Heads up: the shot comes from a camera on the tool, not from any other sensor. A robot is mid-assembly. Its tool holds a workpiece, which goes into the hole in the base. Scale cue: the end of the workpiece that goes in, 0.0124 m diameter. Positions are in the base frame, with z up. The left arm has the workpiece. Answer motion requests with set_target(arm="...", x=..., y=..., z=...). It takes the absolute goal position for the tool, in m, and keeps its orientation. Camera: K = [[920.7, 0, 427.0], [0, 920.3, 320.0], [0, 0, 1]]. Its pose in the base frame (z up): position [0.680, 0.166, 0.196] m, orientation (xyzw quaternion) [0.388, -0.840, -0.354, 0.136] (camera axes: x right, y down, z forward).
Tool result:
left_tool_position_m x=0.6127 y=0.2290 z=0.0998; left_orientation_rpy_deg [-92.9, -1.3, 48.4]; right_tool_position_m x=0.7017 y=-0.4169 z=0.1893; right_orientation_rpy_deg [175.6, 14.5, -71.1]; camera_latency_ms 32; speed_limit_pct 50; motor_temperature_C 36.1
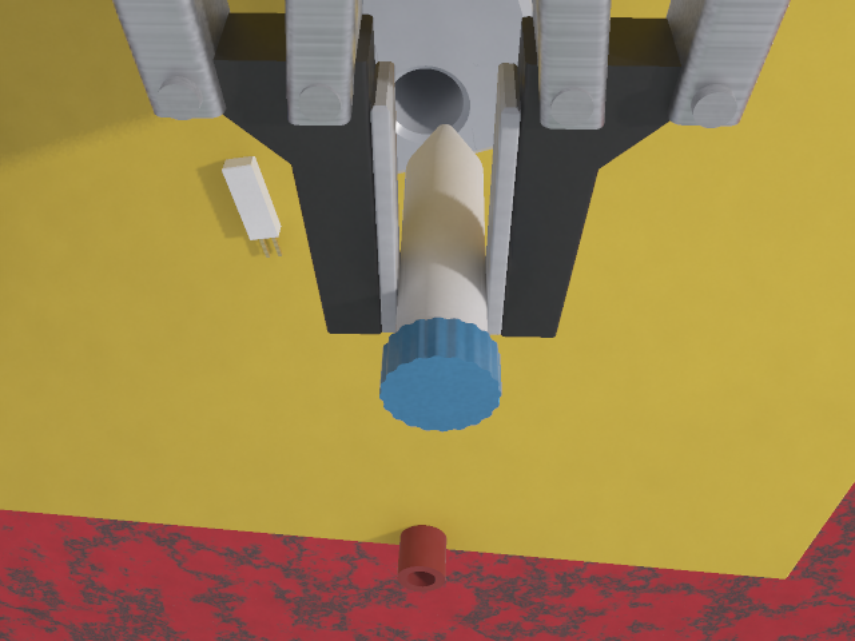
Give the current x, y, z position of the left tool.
x=0.6127 y=0.2290 z=0.0998
